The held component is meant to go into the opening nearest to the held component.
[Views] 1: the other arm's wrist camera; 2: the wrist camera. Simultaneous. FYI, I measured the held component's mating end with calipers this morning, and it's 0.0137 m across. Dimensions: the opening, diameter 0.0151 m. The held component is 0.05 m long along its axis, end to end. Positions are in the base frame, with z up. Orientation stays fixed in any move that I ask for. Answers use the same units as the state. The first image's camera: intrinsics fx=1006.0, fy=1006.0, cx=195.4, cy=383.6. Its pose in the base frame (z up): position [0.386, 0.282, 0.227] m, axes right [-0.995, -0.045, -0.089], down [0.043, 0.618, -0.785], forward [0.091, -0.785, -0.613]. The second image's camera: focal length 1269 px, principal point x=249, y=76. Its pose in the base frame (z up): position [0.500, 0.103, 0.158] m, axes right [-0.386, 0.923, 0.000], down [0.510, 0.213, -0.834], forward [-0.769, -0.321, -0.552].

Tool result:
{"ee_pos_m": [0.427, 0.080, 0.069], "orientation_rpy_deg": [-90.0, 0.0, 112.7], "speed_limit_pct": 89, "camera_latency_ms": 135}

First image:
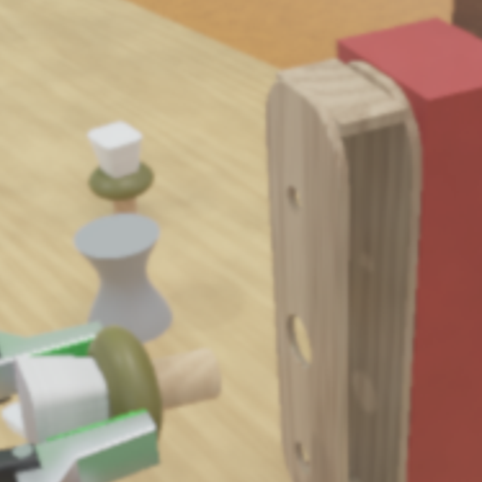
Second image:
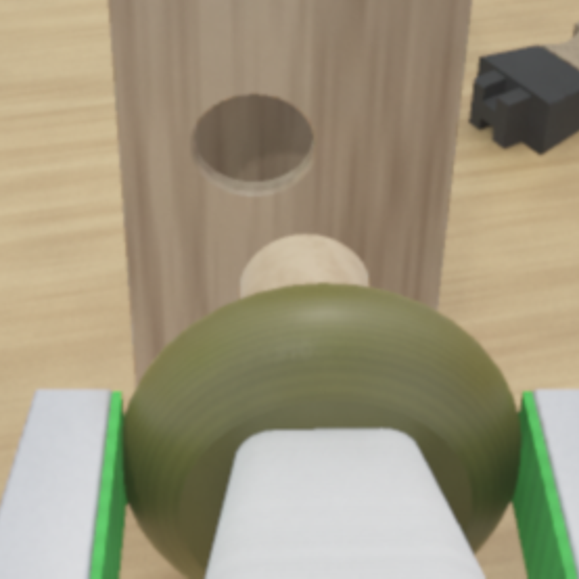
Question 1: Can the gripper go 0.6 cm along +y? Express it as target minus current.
[0.000, 0.006, 0.000]

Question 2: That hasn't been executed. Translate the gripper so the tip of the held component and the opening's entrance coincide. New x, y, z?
[0.404, 0.065, 0.067]
